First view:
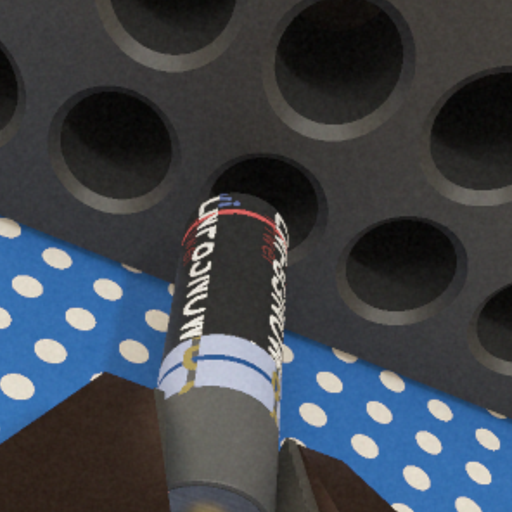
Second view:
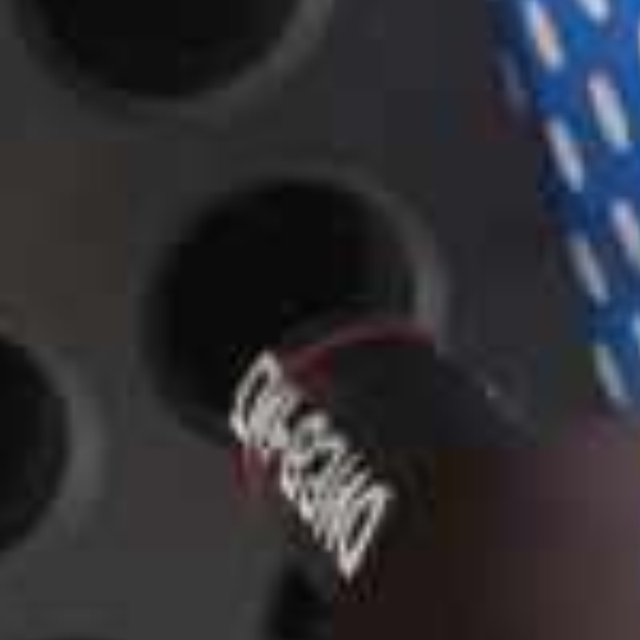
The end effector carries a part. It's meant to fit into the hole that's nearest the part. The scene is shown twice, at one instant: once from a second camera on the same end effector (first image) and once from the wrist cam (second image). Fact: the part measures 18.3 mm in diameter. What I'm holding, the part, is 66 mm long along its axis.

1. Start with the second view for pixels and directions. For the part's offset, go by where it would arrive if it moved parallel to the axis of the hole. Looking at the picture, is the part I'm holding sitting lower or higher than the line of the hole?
lower

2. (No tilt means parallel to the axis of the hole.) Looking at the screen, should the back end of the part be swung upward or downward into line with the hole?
downward

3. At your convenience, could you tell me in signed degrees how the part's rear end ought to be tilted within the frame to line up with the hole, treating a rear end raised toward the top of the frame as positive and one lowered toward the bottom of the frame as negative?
-2.1°

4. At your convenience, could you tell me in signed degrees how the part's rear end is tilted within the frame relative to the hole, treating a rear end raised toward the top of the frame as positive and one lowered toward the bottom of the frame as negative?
+2.1°
